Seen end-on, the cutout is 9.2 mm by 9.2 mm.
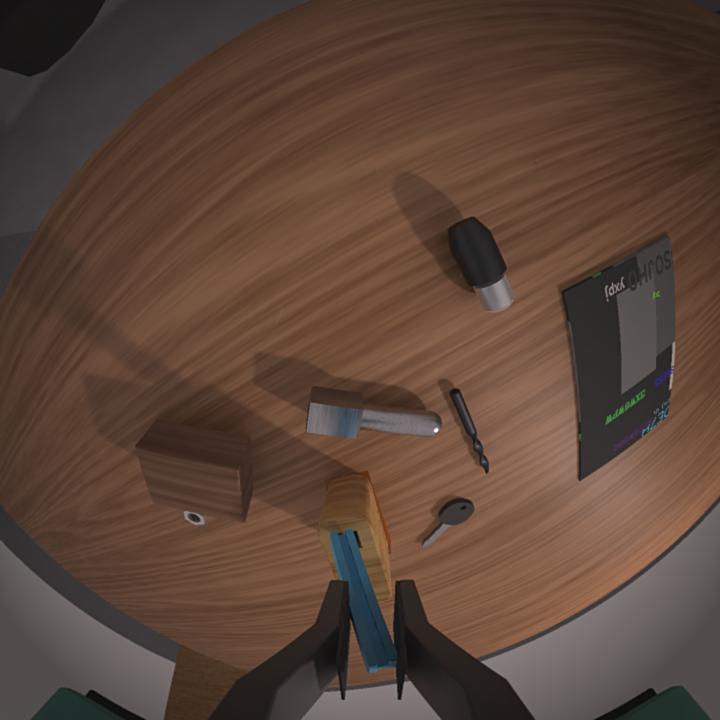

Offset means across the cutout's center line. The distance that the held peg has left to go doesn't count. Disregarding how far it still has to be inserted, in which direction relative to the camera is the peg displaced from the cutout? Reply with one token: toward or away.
toward

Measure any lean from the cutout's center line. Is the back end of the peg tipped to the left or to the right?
right

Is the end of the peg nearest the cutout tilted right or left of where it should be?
left

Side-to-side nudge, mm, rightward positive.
3.1 mm

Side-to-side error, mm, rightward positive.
-3.1 mm

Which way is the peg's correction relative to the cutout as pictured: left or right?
Right

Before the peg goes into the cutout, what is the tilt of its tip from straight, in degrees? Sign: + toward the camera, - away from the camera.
+13°

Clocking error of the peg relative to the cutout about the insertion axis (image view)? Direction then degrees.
CW 13 deg

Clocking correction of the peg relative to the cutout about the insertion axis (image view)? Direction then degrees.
CCW 13 deg

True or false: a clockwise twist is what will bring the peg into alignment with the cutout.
False
